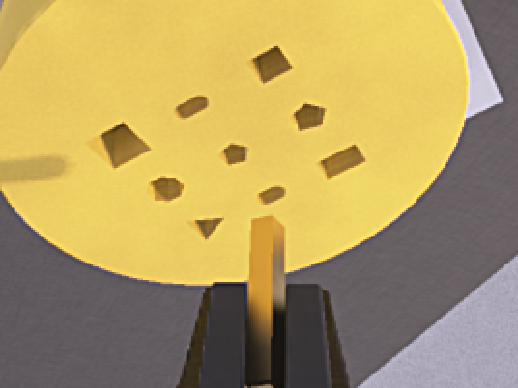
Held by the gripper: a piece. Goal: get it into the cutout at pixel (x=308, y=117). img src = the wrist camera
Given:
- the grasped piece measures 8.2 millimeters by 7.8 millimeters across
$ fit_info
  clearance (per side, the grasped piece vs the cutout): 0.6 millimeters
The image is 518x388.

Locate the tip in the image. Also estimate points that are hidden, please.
(266, 225)

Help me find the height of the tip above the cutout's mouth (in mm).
28.8

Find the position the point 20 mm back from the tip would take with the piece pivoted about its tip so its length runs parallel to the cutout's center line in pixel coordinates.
(281, 298)

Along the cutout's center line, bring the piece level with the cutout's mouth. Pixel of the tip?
(248, 138)

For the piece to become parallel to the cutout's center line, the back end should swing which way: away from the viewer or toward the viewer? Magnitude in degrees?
8 degrees away

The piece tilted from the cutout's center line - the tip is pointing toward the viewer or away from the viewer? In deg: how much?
8 degrees away

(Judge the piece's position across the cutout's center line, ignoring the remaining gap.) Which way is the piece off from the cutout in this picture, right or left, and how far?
Left, 16.1 mm

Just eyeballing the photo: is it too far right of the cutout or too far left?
It's too far left.

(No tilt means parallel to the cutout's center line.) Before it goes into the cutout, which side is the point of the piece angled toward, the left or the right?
It's angled toward the right.

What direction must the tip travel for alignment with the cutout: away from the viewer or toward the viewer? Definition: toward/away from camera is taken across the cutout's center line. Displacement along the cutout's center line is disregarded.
Toward

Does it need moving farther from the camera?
No.
